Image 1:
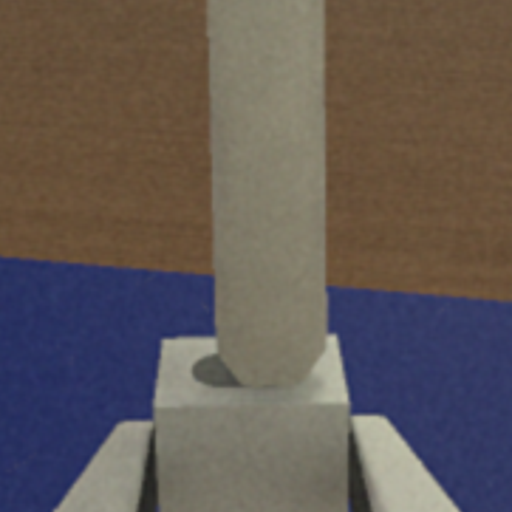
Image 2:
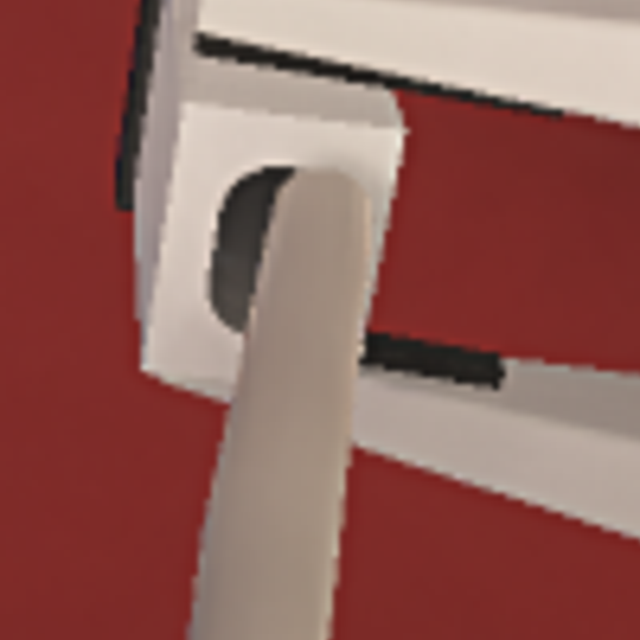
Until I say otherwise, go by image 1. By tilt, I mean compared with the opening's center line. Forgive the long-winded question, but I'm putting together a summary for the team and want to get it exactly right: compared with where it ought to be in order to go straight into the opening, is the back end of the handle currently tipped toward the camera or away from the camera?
Away
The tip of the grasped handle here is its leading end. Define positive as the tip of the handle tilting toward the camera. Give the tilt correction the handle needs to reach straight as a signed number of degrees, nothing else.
-9
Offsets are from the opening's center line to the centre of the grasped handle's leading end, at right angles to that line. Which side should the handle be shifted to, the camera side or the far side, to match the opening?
The far side, 3.7 mm.
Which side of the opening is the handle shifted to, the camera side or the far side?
The camera side, 3.7 mm.
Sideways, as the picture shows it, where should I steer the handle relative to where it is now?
Further left
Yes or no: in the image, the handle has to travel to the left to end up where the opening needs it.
Yes
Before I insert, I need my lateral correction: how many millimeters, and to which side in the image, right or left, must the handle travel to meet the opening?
2.7 mm, left
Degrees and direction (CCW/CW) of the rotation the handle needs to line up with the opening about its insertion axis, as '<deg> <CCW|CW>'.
5 CW
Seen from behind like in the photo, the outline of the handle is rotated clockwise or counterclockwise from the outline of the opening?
counterclockwise
